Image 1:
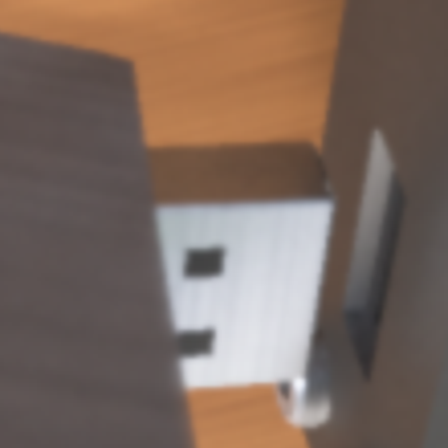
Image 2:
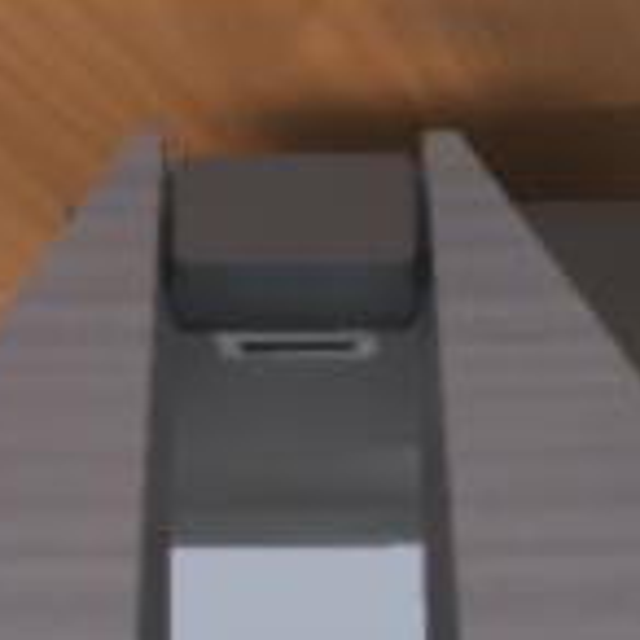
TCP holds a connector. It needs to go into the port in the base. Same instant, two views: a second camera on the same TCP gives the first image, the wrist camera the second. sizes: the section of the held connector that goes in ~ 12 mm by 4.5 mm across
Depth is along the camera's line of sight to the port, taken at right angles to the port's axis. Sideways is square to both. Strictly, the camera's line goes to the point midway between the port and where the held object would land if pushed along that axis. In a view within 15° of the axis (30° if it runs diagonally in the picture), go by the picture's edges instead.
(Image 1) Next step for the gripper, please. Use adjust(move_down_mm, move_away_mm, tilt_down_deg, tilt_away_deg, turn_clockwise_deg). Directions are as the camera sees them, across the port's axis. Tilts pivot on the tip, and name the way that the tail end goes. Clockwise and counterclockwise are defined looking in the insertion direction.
adjust(0.1, -0.3, 0, 0, 0)
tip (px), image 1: (310, 262)
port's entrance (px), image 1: (371, 260)
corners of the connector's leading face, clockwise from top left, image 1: (314, 136), (338, 201), (307, 382), (286, 317)
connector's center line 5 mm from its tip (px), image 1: (205, 269)
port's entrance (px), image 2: (298, 324)
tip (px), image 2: (296, 313)
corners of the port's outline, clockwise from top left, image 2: (217, 293), (378, 292), (379, 356), (217, 357)
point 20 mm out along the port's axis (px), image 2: (297, 264)
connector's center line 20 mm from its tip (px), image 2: (294, 250)
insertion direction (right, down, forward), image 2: [0.02, 0.35, 0.94]
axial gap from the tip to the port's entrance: 2.9 mm
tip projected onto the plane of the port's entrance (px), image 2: (296, 321)
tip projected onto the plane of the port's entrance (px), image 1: (370, 258)
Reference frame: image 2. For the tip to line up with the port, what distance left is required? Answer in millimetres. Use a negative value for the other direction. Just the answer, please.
-0.2
